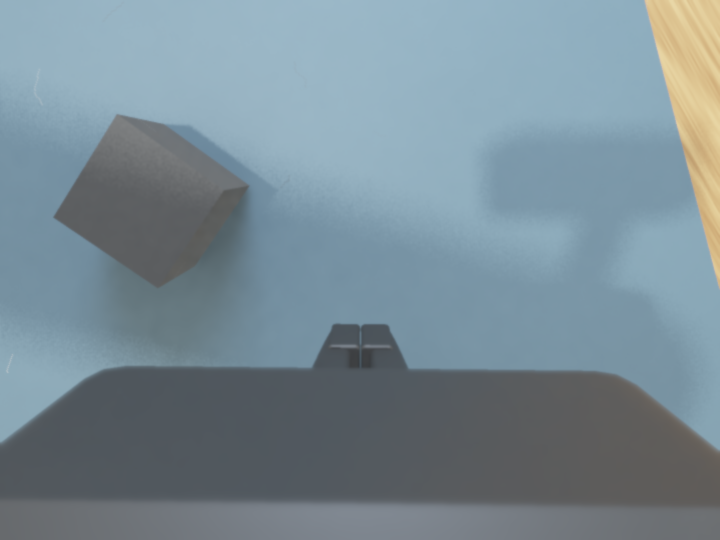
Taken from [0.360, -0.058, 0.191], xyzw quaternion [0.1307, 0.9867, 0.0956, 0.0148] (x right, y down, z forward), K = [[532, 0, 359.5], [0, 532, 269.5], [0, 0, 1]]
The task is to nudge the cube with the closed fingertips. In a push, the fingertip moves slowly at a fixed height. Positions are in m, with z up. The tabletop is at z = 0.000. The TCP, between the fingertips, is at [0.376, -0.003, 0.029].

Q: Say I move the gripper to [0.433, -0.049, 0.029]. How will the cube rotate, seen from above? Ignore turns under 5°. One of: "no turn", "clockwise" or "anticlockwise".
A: clockwise

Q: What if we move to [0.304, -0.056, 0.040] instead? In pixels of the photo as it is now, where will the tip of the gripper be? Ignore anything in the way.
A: [561, 120]
